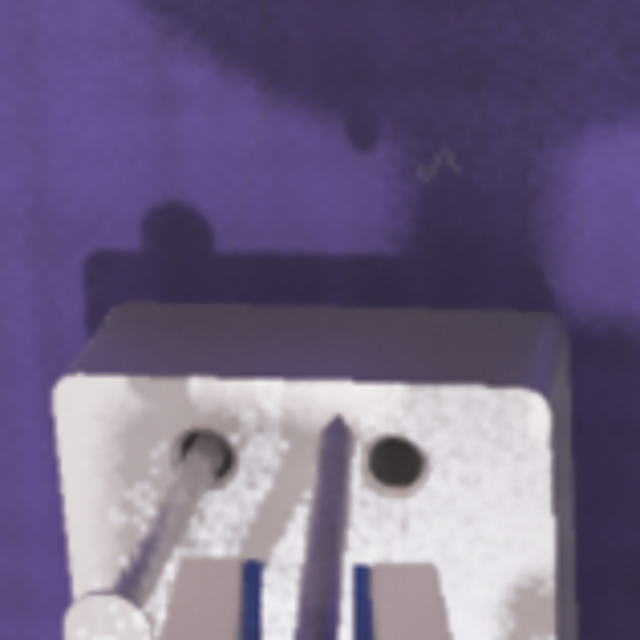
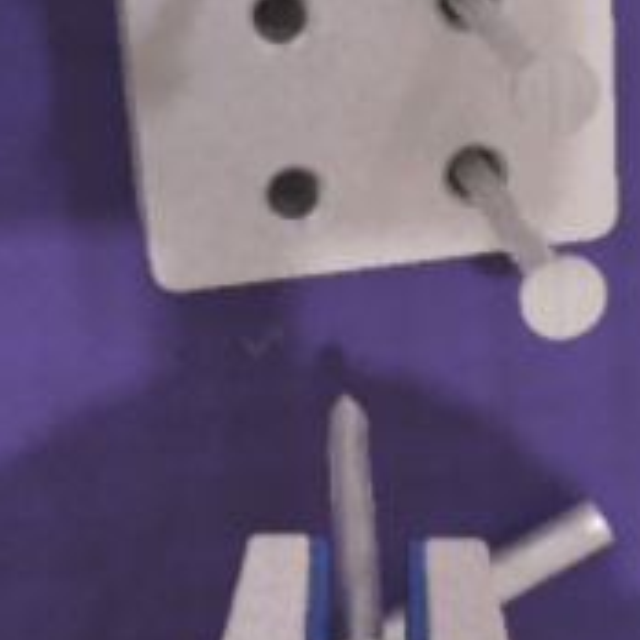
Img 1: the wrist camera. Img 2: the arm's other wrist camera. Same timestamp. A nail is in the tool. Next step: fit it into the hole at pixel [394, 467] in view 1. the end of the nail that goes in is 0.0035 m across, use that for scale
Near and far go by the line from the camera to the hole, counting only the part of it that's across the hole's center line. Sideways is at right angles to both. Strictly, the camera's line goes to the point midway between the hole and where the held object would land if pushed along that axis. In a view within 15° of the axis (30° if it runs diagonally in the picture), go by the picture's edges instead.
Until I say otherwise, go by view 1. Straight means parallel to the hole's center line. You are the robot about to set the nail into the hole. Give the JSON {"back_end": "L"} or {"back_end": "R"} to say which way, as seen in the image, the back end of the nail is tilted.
{"back_end": "R"}
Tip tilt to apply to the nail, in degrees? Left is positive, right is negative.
-8°
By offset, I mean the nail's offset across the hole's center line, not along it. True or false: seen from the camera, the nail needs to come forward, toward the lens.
False
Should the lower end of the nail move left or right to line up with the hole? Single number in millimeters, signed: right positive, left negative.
6
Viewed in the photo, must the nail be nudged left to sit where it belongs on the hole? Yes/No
No
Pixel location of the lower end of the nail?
(339, 415)
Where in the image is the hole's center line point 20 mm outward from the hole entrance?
(356, 567)
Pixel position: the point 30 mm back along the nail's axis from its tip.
(320, 588)
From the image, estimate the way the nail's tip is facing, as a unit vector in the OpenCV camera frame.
[0.07, -0.32, 0.94]
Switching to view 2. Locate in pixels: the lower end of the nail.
(344, 395)
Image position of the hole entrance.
(294, 197)
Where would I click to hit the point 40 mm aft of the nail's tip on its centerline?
(359, 613)
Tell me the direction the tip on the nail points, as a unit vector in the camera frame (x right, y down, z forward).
[-0.03, -0.32, 0.95]
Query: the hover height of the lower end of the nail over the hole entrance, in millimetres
18 mm
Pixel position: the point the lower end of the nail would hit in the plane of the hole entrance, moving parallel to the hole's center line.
(314, 321)
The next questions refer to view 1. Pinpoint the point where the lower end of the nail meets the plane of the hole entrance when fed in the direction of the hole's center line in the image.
(376, 332)
